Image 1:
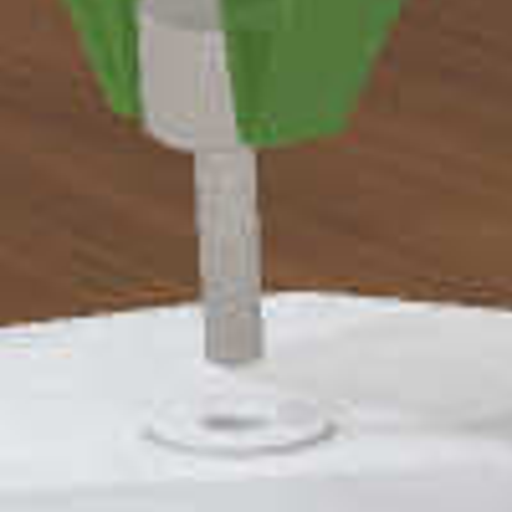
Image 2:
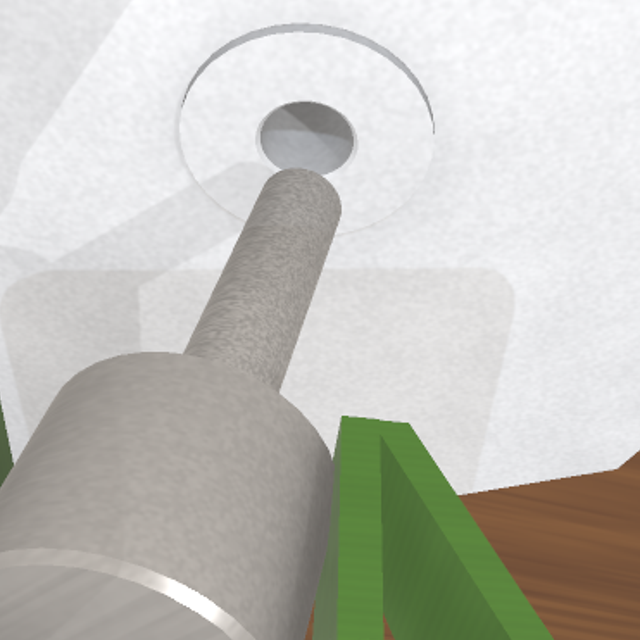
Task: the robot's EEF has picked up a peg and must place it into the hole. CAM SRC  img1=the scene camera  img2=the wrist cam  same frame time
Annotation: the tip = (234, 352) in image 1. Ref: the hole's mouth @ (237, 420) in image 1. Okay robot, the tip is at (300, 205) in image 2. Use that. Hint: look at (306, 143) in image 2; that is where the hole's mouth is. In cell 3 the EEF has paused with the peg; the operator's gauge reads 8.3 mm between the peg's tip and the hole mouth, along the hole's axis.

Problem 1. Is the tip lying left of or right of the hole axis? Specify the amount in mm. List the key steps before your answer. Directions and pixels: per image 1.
Tip at (234, 352), hole at (237, 420)
Gap along the axis ≈ 8.3 mm
Pushed straight in, it lands at (235, 421)
Its miss has a component of 1.9 px left
Scale that way ≈ 8.67 px/mm
Offset = 1.9 / 8.67 = 0.2 mm
Final answer: Left, 0.2 mm
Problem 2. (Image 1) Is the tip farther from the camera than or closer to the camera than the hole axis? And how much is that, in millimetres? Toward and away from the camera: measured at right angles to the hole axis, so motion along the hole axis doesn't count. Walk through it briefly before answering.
Image 1: tip at (234, 352), hole at (237, 420)
Image 2: tip at (300, 205), hole at (306, 143)
Let g be the gap along the axis, d the offset away from image 1's camera, and s the offset to the right in image 1
s ≈ -0.2 mm
In image 1 it looks 7.9 mm out along the axis: 0.96 g + 0.29 d = 7.9
In image 2 it looks -0.1 mm across the axis (right is positive): 0.76 d - 0.66 s = -0.1
Solving: g = 8.3 mm, d = -0.3 mm
Final answer: Closer, 0.3 mm
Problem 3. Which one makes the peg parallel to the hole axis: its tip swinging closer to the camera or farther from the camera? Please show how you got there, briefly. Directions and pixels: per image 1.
If it were straight, the peg would be seen about 74° from end-on
It's seen about 60° from end-on
Its back end leans 74 - 60 = 14° closer to the camera, so its tip points farther from the camera
Final answer: Closer
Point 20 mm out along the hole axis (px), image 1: (235, 255)
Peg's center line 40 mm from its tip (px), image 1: (218, 45)
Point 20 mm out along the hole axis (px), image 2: (292, 314)
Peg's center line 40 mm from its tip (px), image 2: (141, 589)
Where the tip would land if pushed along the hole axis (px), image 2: (306, 140)
